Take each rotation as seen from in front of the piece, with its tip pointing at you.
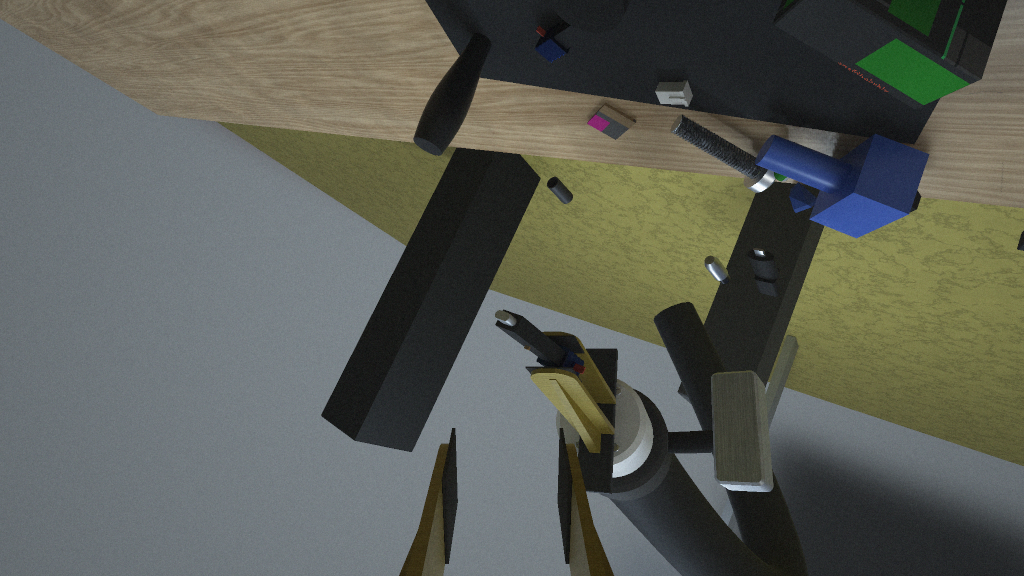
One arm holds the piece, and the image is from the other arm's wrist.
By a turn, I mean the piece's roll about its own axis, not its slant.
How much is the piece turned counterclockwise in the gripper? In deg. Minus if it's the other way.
-23
